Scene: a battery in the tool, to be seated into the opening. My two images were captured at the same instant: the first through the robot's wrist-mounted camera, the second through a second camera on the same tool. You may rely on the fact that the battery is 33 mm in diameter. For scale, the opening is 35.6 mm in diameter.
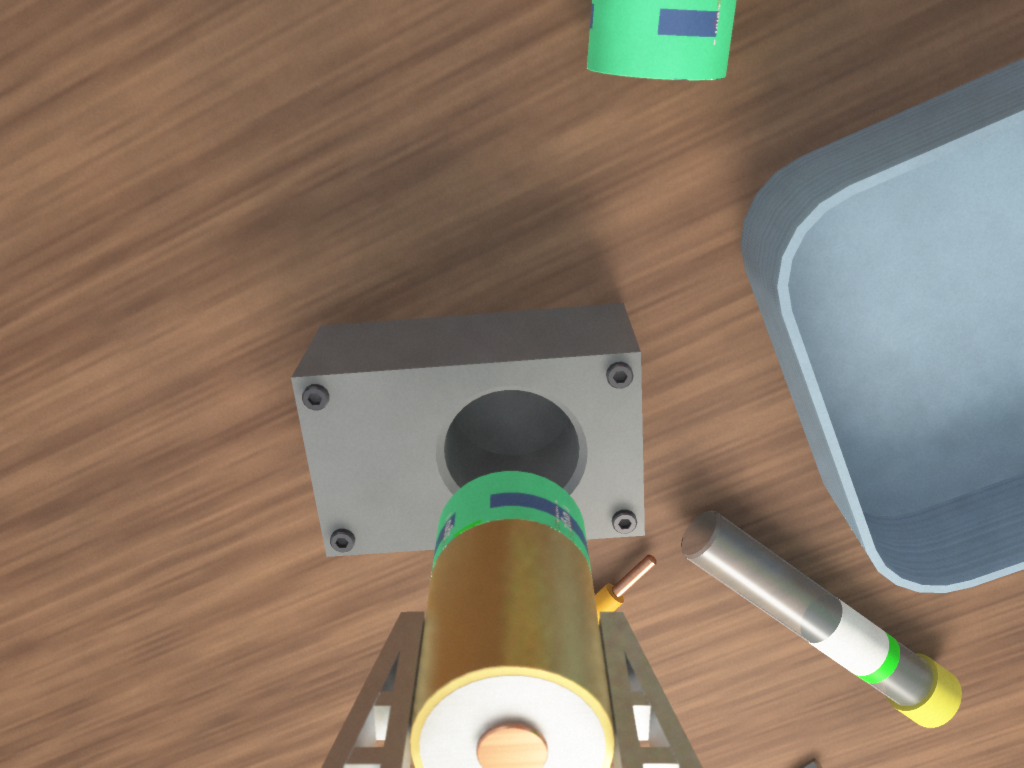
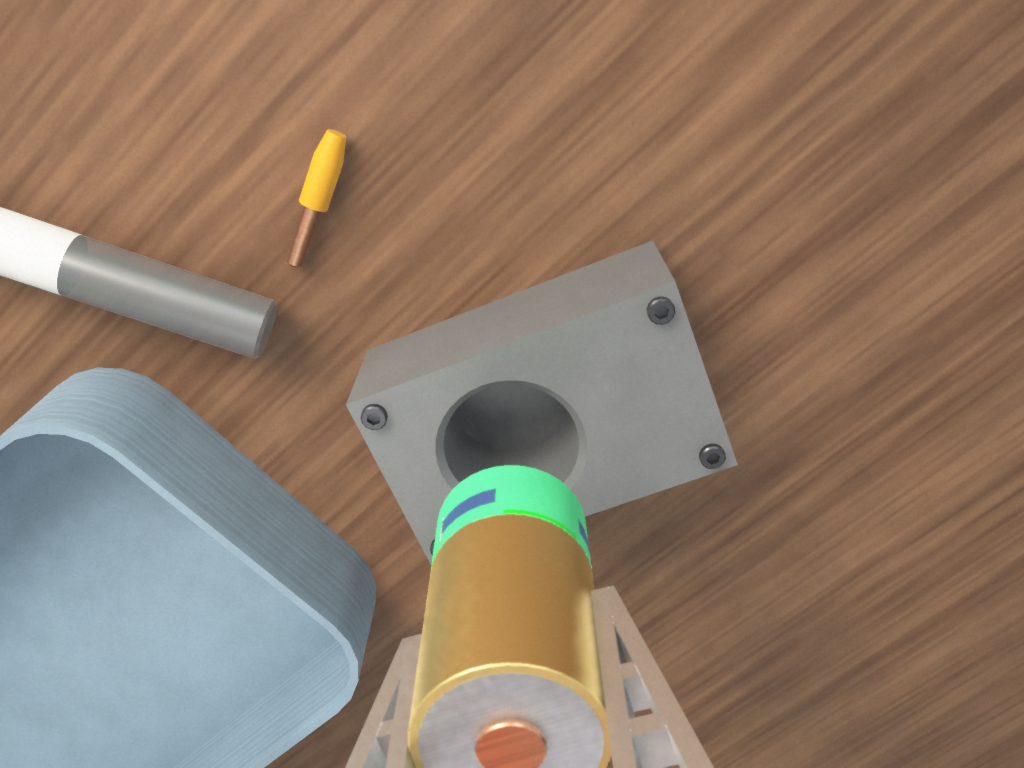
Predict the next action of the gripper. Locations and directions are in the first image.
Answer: It's lined up and straight, so push it straight in.

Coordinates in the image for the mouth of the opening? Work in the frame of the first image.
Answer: (511, 455)

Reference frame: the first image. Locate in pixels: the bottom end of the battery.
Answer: (511, 534)

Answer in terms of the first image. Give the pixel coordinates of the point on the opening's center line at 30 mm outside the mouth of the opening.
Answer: (511, 518)

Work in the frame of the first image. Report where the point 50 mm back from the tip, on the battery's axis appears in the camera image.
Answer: (512, 698)

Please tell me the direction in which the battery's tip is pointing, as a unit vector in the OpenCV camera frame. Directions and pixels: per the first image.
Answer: [0.00, -0.40, 0.91]

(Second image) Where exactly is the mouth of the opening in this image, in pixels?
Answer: (511, 449)

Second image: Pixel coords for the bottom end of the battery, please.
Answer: (511, 528)

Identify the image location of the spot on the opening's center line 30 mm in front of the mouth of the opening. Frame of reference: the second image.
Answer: (511, 512)

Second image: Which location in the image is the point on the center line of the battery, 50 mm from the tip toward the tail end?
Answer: (511, 694)

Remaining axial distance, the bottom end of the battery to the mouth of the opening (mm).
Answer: 37 mm

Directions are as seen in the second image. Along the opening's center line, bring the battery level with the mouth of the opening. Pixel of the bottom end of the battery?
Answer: (511, 449)

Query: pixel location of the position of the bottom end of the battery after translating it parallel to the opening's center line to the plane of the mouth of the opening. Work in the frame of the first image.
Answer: (511, 455)
